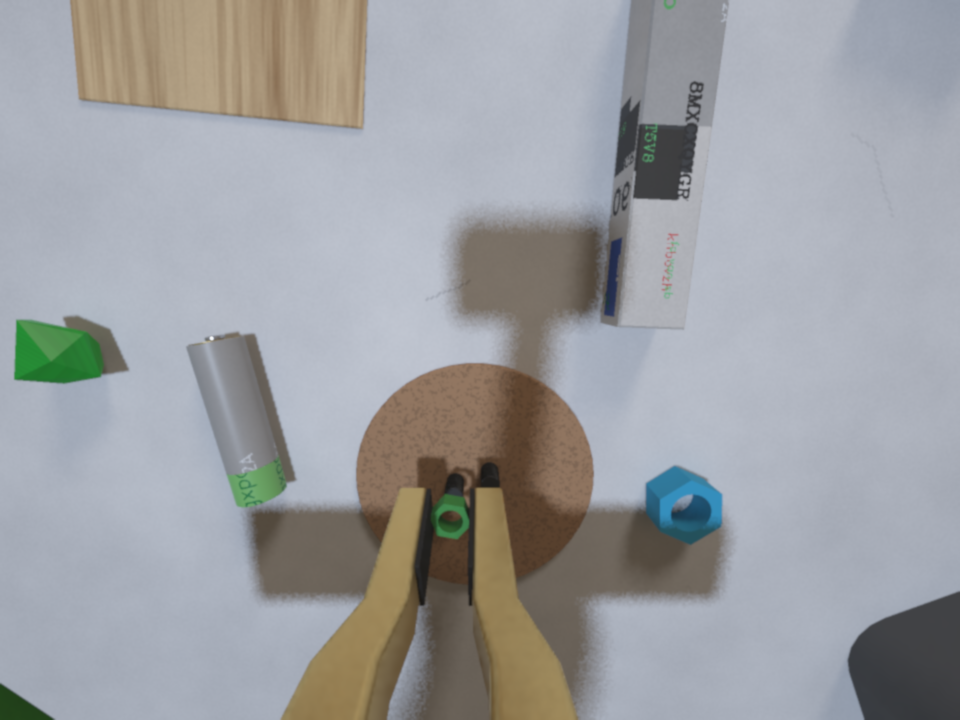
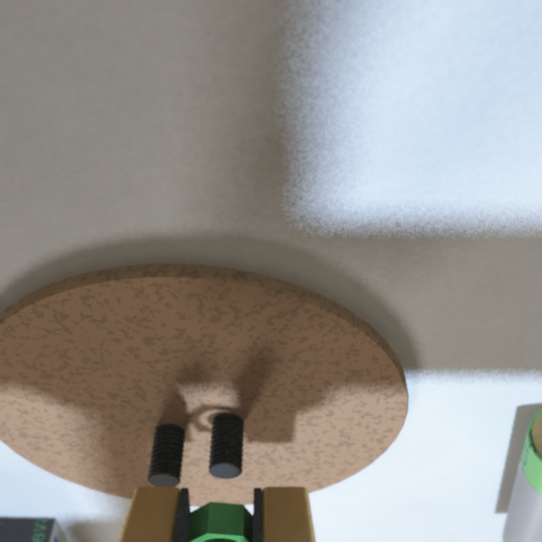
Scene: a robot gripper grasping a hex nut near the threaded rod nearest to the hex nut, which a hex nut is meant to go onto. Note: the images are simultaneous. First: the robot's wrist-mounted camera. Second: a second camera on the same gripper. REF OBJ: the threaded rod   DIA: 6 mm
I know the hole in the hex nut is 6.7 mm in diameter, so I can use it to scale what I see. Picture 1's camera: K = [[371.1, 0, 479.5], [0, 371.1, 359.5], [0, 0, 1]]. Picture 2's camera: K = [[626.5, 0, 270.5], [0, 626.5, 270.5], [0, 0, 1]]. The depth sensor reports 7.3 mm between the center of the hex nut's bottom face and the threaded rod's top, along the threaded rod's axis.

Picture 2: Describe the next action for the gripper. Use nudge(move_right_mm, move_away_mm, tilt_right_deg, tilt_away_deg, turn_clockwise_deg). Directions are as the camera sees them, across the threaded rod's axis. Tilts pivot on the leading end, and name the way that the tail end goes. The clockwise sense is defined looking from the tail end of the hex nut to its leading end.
nudge(0.0, -0.2, 0, 0, 0)
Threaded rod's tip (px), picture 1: (453, 497)
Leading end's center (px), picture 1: (451, 510)
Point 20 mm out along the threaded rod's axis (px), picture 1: (448, 540)
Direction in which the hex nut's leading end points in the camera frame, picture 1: [0.00, -0.18, 0.98]
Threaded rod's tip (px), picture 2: (225, 472)
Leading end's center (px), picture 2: (222, 514)
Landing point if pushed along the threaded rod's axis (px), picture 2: (225, 472)
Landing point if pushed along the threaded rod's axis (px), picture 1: (453, 496)
